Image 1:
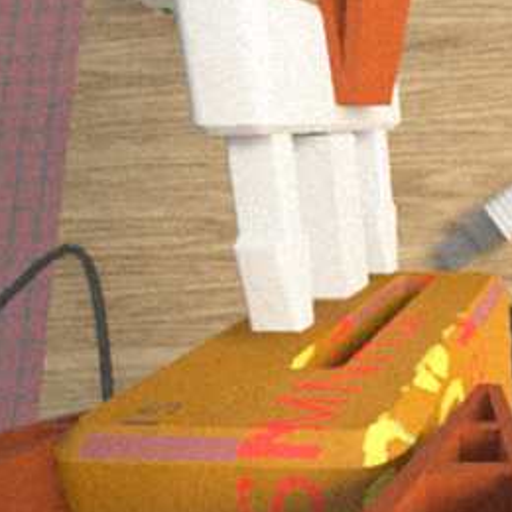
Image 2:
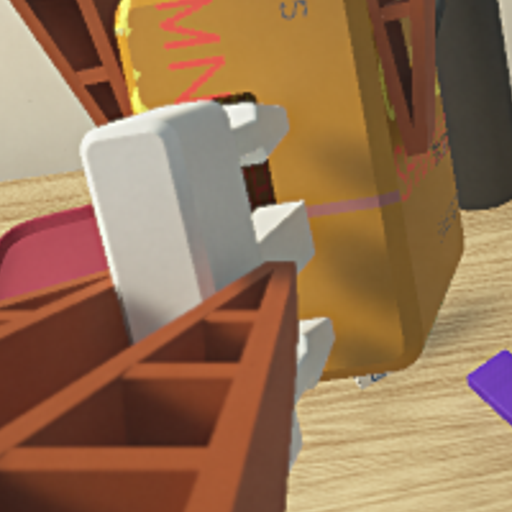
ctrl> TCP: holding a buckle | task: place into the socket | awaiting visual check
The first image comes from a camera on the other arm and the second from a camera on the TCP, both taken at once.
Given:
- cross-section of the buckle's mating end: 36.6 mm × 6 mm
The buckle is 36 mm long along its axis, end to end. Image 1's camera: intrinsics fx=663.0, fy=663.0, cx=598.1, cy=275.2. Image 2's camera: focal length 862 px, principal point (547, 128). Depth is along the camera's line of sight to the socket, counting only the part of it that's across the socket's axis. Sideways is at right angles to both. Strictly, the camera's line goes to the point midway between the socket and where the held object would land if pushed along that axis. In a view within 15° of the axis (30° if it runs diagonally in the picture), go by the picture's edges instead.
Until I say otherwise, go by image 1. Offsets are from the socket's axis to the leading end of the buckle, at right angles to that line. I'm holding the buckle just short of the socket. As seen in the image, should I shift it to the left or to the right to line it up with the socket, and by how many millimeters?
To the right, 5 mm
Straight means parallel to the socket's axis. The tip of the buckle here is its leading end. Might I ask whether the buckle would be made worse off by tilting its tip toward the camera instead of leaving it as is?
Yes
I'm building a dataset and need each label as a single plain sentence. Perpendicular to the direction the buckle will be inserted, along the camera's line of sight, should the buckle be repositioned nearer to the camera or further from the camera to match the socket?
It should be repositioned nearer to the camera.
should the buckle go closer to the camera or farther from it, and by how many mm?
closer to the camera, 2 mm
